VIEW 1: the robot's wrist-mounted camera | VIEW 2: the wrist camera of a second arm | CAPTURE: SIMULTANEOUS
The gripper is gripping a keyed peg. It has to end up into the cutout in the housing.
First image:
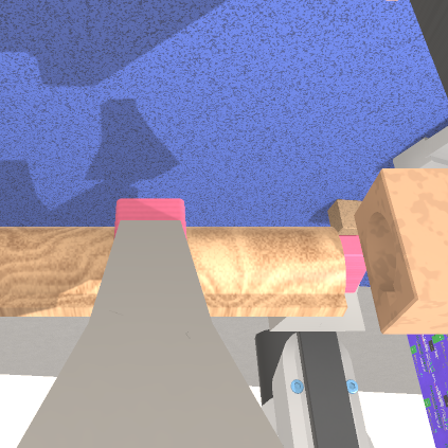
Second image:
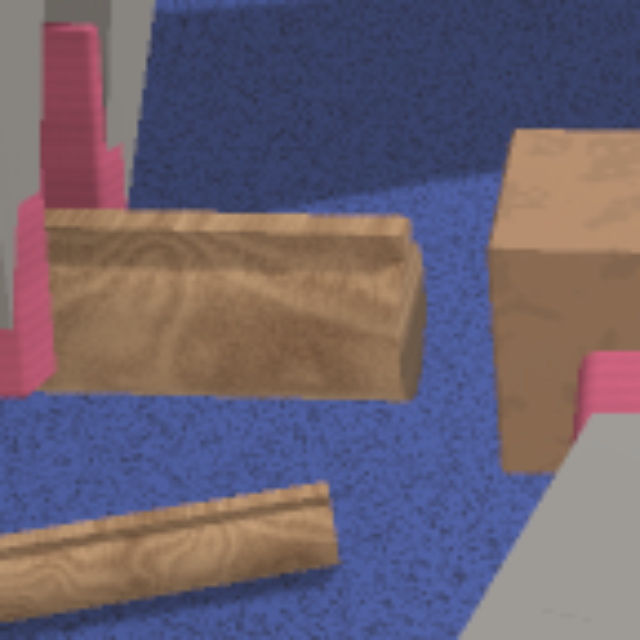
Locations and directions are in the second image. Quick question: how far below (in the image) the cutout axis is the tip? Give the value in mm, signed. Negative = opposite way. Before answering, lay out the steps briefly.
Tip at (412, 321), cutout at (506, 299)
Gap along the axis ≈ 8.1 mm
Pushed straight in, it lands at (500, 323)
Its miss has a component of 24.0 px down in the image
Scale that way ≈ 10.71 px/mm
Offset = 24.0 / 10.71 = 2.2 mm
=> 2.2
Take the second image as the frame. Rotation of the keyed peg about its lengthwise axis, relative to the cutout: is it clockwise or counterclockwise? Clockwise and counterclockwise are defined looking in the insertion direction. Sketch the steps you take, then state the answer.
Across its tip, its midline runs from (407, 238) to (418, 401)
Matched to the cutout, that would run from (405, 243) to (419, 394)
So it's rolled about 7° counterclockwise
=> Counterclockwise
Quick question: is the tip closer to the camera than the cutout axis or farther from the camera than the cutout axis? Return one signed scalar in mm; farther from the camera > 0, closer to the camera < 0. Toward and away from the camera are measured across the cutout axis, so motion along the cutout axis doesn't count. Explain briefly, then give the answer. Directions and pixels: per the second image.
The second image: tip at (412, 321), cutout at (506, 299)
The first image: tip at (334, 264), cutout at (380, 251)
Let g be the gap along the axis, d the offset away from the second image's camera, and s the offset downward in the second image
s ≈ 2.2 mm
In the second image it looks 8.6 mm out along the axis: 0.99 g - 0.12 d = 8.6
In the first image it looks 2.5 mm across the axis (down is positive): -0.85 d - 0.53 s = 2.5
Solving: g = 8.2 mm, d = -4.3 mm
=> -4.3
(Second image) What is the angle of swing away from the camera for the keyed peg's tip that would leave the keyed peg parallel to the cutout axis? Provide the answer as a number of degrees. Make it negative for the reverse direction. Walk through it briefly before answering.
Tip at (412, 321)
20 mm back along its center line: (197, 316)
If it were straight, that would be at (197, 316)
The difference has a component of 0.0 px farther from the camera
At about 3.0 px/mm, that's 0.0 / 3.0 = 0.0 mm
Its back end leans asin(0.0 / 20) = 0° that way
=> 0
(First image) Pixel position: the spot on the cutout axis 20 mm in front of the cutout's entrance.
(278, 251)
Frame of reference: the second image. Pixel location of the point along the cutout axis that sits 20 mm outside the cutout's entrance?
(295, 294)
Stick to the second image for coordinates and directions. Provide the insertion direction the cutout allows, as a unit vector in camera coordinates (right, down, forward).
[1.00, 0.02, -0.02]
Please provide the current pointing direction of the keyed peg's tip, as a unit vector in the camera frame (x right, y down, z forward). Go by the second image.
[1.00, 0.02, -0.02]
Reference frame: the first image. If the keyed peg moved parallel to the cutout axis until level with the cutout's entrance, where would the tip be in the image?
(374, 264)
